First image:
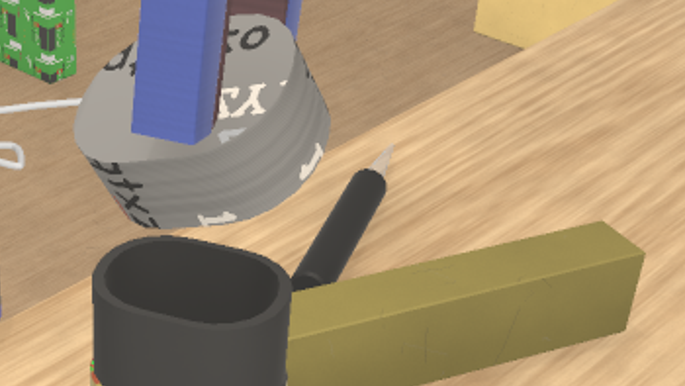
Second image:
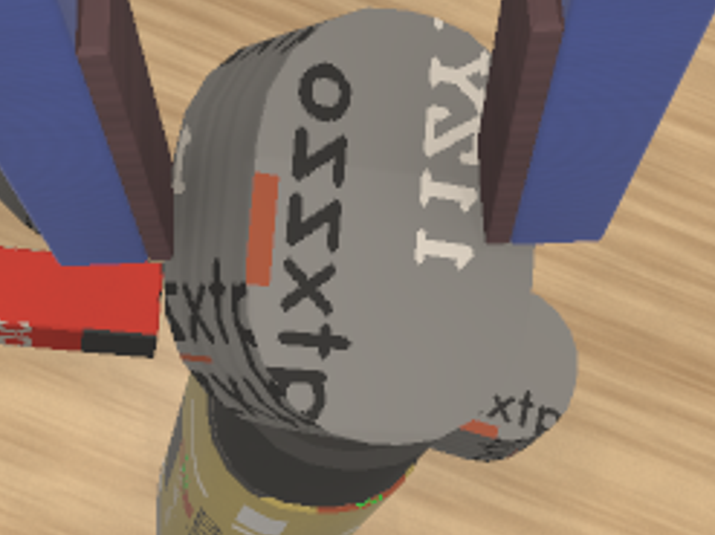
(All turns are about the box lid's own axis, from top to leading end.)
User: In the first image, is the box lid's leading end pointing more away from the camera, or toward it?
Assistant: Away
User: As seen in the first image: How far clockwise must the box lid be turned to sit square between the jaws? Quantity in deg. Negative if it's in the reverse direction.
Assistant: -9
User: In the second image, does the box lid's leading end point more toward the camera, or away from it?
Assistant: Away
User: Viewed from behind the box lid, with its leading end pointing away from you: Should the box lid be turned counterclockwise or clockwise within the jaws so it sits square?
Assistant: Counterclockwise
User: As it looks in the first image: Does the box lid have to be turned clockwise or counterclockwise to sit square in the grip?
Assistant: Counterclockwise
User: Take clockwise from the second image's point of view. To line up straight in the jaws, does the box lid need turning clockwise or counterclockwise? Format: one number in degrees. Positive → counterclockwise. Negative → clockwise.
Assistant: 9
